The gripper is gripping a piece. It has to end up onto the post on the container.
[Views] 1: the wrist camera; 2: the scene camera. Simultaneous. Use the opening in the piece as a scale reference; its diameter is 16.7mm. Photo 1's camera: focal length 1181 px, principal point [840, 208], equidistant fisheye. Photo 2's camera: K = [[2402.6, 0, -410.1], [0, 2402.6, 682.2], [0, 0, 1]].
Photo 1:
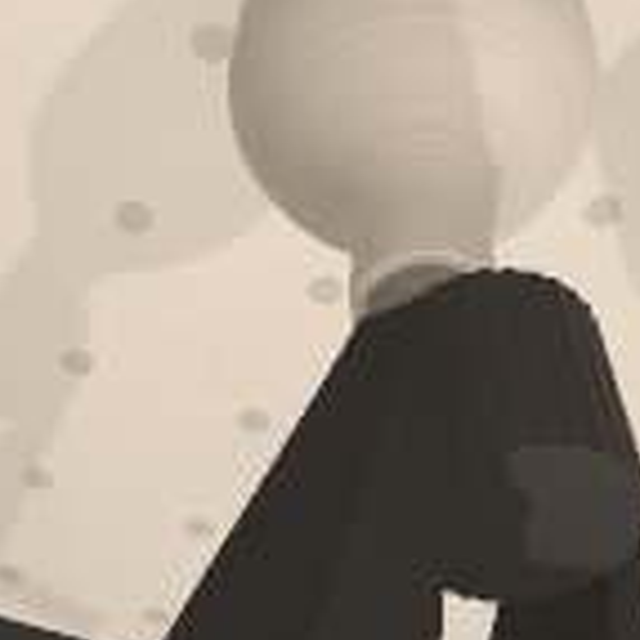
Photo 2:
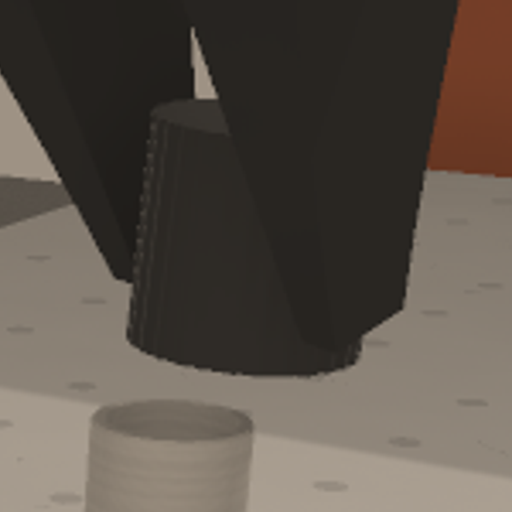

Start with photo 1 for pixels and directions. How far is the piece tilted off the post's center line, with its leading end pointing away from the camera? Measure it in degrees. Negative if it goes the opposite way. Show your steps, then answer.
Leading end at [490, 354]
20 mm back along its center line: [526, 514]
If it were straight, that would be at [515, 513]
The difference has a component of 2.1 px away from the camera
At about 7.18 px/mm, that's 2.1 / 7.18 = 0.3 mm
Its tail end leans asin(0.3 / 20) = 1° that way, so its leading end points towards the camera
=> -1
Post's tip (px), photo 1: [426, 313]
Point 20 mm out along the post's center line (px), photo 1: [439, 461]
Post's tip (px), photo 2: [172, 419]
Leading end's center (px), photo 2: [241, 345]
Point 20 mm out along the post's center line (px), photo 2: [188, 215]
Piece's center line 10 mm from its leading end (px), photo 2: [255, 243]
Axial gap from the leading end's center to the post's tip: 7.4 mm
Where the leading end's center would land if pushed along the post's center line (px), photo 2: [235, 419]
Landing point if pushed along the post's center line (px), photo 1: [484, 304]
